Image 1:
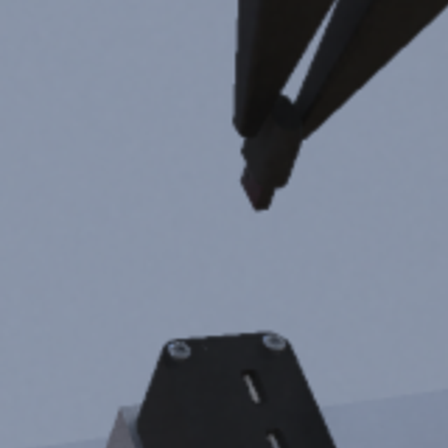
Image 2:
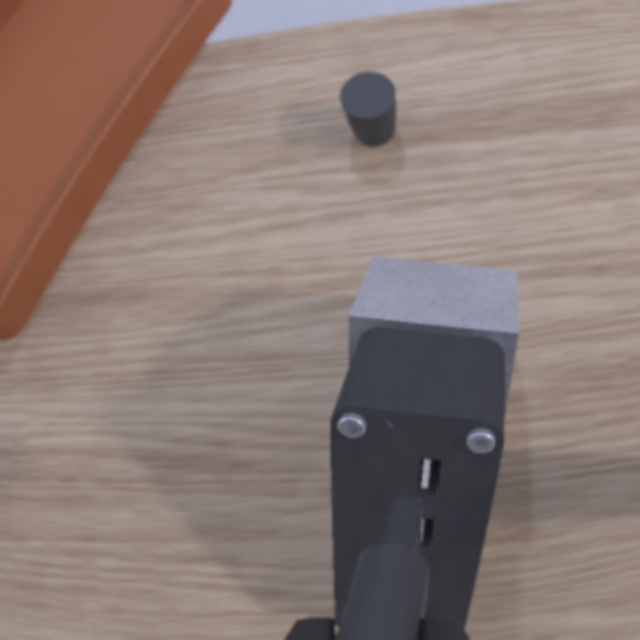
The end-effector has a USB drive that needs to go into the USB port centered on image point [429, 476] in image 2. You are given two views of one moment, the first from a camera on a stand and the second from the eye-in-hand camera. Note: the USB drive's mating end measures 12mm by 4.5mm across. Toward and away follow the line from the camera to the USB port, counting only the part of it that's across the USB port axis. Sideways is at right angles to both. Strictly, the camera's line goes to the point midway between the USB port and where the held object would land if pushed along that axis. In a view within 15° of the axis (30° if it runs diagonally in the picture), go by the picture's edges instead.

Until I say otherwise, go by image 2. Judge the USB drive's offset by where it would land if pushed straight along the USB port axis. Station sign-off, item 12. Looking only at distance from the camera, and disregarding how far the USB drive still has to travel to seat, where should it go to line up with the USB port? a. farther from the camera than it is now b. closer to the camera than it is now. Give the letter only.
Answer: a
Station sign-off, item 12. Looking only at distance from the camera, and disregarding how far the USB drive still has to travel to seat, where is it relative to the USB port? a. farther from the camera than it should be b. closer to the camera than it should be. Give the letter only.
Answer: b
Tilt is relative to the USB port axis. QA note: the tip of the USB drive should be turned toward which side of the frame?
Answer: Left
